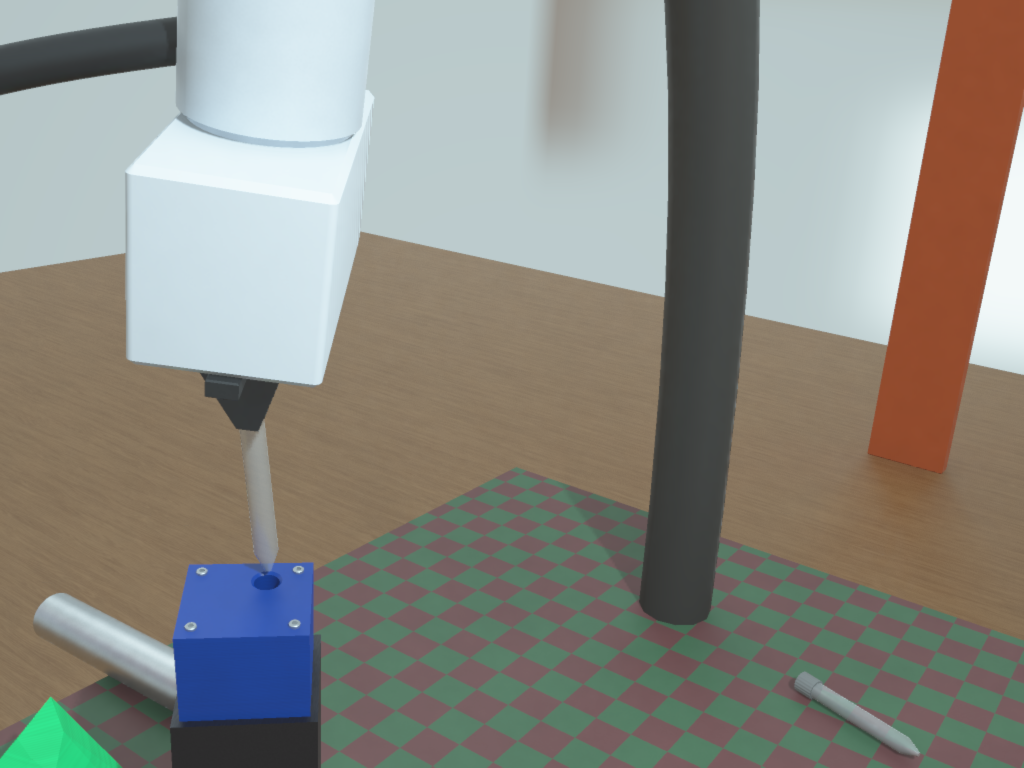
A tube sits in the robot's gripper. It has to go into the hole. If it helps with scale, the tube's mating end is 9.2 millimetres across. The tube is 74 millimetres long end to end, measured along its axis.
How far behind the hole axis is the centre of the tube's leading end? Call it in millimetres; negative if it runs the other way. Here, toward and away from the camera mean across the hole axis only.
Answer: 2.7
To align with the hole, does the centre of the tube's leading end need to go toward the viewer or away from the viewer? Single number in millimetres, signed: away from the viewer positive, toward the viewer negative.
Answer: -2.7
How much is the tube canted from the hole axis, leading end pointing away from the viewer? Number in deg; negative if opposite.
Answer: -10
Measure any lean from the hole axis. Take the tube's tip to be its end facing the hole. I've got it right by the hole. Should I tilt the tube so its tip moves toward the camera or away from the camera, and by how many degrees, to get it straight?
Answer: Tip away from the camera, 10°
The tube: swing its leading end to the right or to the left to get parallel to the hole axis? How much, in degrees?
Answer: 4 deg left
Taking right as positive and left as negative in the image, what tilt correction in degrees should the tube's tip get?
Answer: -4°
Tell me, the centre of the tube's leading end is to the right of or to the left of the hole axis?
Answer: right
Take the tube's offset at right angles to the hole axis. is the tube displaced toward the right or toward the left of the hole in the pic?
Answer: toward the right
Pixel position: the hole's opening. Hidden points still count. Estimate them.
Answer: [266, 580]
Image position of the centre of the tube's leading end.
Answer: [268, 570]
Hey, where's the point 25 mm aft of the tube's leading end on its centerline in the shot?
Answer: [261, 510]
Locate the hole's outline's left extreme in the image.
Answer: [253, 581]
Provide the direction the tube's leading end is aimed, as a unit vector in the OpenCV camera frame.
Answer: [0.03, 0.95, 0.30]
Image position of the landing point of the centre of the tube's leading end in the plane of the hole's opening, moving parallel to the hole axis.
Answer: [268, 576]
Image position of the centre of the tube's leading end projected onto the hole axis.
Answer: [266, 574]
